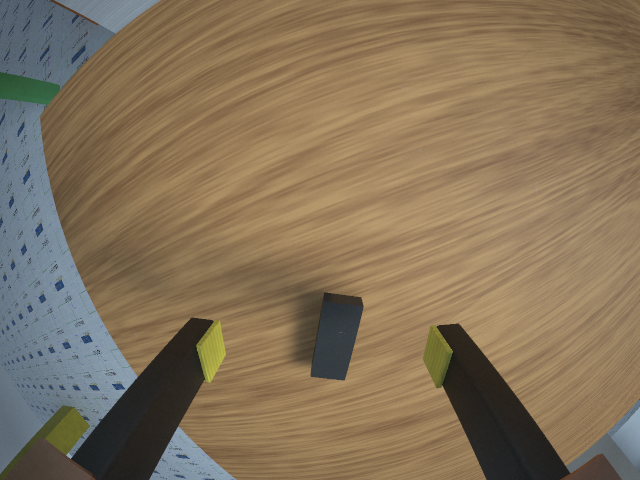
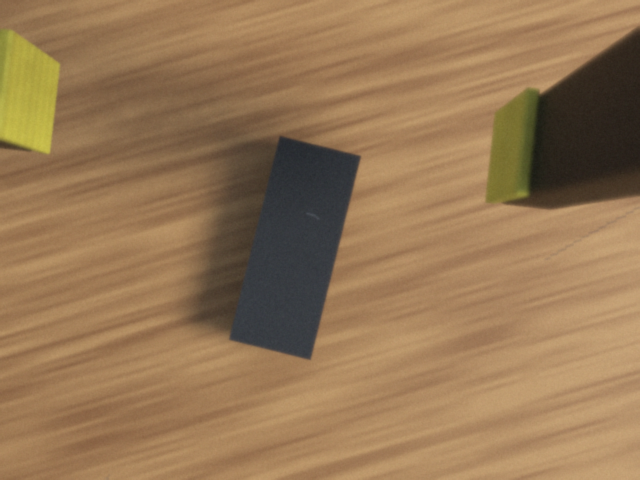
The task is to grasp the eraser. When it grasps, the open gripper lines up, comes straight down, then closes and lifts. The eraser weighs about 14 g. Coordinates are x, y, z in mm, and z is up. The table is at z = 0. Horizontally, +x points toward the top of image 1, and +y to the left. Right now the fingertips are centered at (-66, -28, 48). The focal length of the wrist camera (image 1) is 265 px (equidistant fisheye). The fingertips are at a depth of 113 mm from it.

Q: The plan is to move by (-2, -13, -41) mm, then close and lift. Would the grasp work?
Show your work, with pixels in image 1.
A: Open fingertips: (267, 305) and (424, 307)
Their height above the table: 6 mm
Way in: clear.
The fingers overlap it by 6 mm from their tips.
Width at the pads: 25 mm
Once gripped, the pads press on it head-on.
Weight: about 14 g
Center of mass: (335, 339), 22 mm horizontally from the middle of where it's gripped
The pads can hold that.
Answer: Yes.
